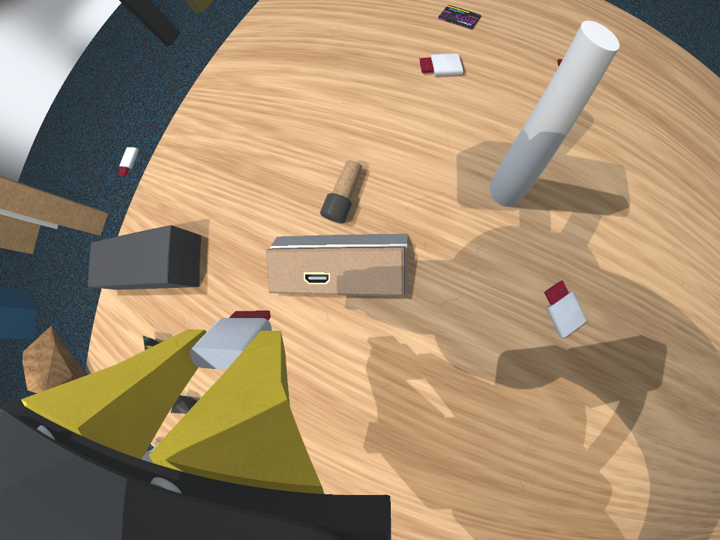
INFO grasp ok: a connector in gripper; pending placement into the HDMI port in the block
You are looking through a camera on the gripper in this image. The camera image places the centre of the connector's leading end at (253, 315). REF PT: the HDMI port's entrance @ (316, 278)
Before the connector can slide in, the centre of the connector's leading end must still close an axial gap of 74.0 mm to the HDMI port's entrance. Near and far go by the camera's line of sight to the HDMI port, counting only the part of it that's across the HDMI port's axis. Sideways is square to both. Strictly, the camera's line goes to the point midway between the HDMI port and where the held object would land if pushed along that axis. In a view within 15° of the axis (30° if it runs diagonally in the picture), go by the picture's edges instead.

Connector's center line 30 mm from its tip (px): (219, 359)
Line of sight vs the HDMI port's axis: 22°
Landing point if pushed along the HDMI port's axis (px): (316, 278)
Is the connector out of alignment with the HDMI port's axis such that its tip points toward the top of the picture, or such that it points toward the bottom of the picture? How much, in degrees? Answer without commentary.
Up, 11°
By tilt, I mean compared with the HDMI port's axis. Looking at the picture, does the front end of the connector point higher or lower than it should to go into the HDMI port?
higher
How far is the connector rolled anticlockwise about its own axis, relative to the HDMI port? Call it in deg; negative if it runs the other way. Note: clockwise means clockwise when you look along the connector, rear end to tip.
+1
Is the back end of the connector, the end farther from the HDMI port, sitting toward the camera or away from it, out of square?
Toward the camera
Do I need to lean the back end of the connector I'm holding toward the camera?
No.
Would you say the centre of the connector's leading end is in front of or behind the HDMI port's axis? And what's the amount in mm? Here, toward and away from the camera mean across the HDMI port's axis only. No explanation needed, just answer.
0.0 mm
